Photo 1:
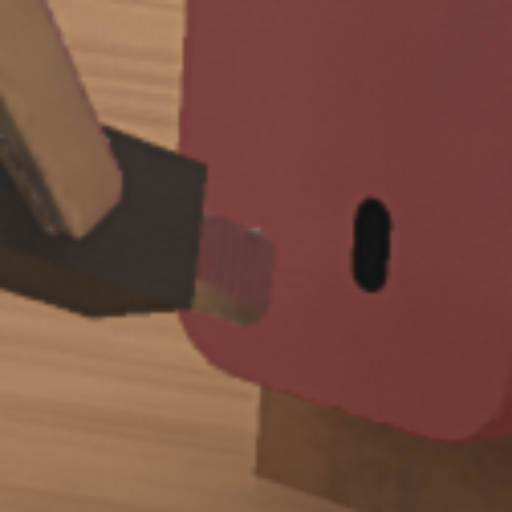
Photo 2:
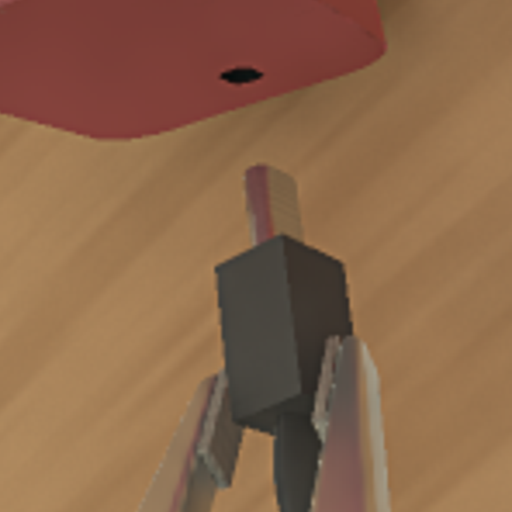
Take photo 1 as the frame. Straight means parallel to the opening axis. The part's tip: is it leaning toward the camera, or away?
away
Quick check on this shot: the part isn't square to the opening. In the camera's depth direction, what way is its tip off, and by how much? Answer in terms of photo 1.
Away from the camera, 6.8°
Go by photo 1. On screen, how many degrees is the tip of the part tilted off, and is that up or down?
19.0°, down
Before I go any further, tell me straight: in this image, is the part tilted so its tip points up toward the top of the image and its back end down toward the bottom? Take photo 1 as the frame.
No
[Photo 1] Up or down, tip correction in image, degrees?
Up 19.0°
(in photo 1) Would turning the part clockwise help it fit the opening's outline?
Yes.
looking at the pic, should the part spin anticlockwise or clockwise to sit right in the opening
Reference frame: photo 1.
clockwise
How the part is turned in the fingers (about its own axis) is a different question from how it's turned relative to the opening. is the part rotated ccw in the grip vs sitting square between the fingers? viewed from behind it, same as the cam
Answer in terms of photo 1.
yes
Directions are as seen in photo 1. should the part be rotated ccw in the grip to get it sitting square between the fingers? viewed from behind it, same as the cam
no
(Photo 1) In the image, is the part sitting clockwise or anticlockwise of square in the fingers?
anticlockwise
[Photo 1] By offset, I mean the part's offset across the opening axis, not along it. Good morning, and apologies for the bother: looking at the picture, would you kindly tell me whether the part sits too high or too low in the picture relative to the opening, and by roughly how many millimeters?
Too low, by 2 mm
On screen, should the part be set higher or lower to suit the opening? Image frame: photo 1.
higher
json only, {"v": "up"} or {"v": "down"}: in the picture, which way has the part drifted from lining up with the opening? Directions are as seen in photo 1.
{"v": "down"}
